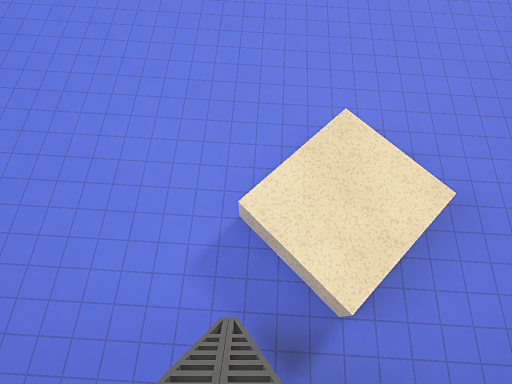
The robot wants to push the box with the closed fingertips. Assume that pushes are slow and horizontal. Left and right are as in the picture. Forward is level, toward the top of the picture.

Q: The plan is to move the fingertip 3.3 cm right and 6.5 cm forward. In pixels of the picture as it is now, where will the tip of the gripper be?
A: (289, 209)

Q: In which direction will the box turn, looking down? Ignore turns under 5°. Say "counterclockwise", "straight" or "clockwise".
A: clockwise
